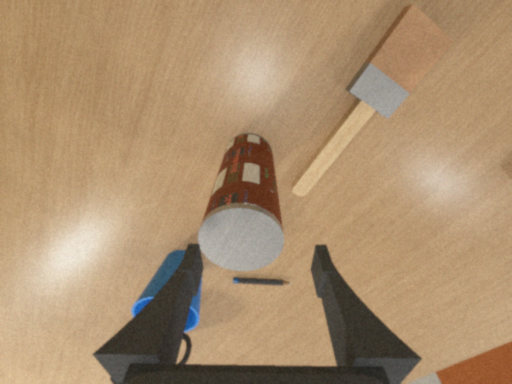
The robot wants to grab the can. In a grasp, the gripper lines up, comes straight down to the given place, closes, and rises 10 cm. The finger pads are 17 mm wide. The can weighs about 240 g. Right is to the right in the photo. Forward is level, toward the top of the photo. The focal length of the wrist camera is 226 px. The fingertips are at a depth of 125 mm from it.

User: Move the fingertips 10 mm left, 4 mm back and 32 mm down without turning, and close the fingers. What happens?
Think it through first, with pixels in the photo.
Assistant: Open fingertips: [198, 223] and [288, 224]
Their height above the table: 117 mm
Way in: clear.
The fingers overlap it by 17 mm from their tips.
Width at the pads: 52 mm
Once gripped, the pads press on it head-on.
Weight: about 240 g
Center of mass: [246, 186], 1 mm horizontally from the middle of where it's gripped
The pads can hold that.
Answer: It's held firmly, and lifts cleanly.
